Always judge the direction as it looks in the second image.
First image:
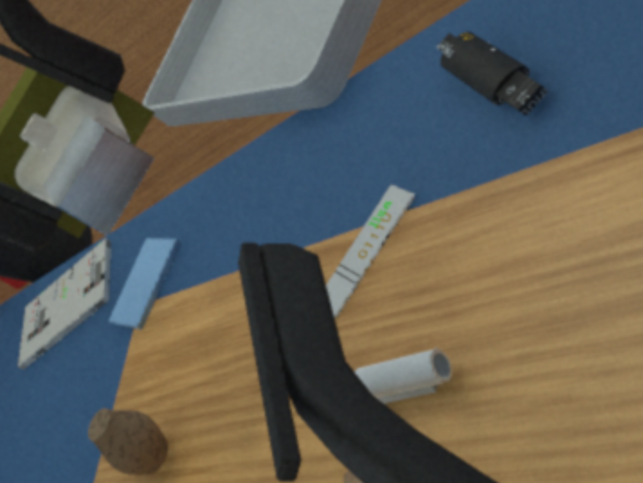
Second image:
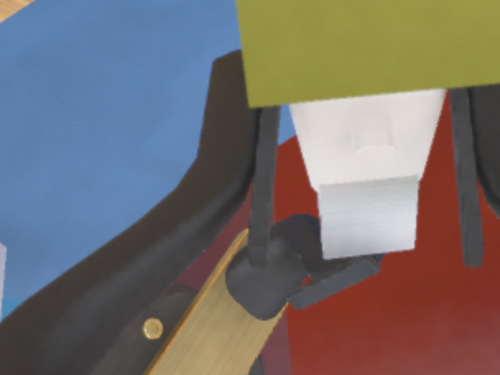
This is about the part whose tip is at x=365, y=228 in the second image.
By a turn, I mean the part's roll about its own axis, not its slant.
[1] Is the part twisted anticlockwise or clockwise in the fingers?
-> Anticlockwise
